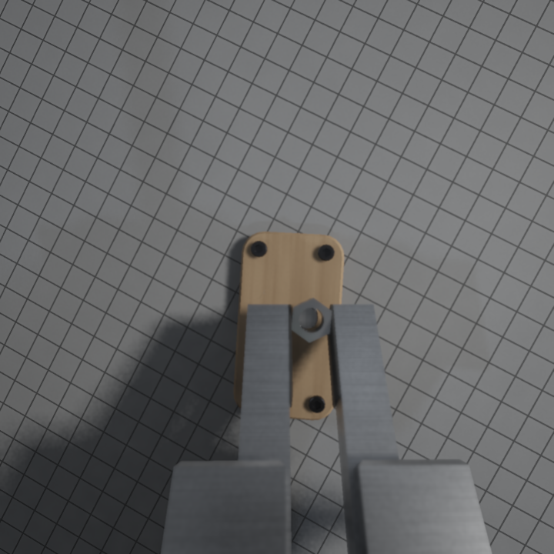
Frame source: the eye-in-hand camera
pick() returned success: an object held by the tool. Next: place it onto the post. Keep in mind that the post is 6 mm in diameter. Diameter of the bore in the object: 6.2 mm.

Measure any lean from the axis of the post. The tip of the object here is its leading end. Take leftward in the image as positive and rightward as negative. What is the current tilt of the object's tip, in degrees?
5°
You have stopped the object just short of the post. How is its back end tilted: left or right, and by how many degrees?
Right, 5°
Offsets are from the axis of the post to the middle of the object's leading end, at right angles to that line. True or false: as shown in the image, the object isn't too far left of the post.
True
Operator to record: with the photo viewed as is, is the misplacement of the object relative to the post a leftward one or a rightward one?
Rightward
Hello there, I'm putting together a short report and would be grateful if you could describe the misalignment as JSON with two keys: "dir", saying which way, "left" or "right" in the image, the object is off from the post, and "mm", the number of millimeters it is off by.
{"dir": "right", "mm": 0.8}
